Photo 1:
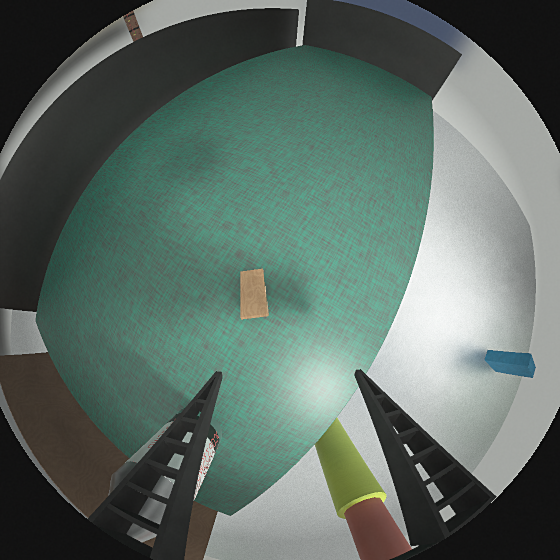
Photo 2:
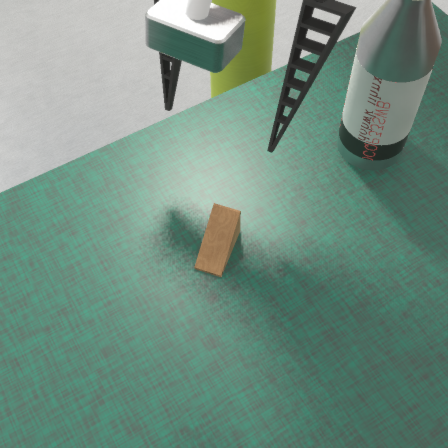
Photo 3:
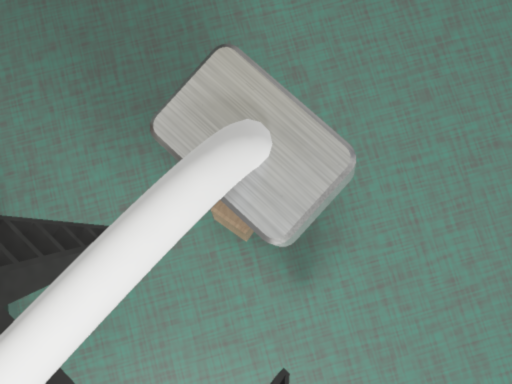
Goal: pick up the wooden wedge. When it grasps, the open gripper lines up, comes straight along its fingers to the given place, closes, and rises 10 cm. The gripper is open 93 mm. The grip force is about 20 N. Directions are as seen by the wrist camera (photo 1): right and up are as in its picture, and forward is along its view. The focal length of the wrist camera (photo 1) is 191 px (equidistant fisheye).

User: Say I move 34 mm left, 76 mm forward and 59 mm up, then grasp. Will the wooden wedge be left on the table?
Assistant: No.

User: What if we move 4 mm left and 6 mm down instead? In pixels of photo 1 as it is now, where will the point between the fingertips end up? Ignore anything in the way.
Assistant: (284, 384)

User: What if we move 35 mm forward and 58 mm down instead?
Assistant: (287, 410)

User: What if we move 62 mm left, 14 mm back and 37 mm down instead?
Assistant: (203, 421)

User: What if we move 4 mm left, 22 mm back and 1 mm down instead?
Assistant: (284, 396)
